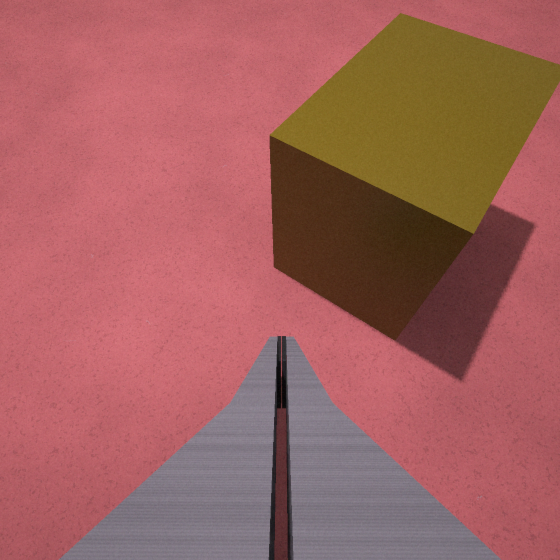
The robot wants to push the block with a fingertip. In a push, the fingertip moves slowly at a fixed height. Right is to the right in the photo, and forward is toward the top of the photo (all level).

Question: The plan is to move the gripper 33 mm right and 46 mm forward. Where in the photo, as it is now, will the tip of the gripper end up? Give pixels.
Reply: (366, 244)

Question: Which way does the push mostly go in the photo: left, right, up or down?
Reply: up

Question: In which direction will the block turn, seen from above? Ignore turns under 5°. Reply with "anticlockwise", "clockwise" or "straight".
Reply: straight
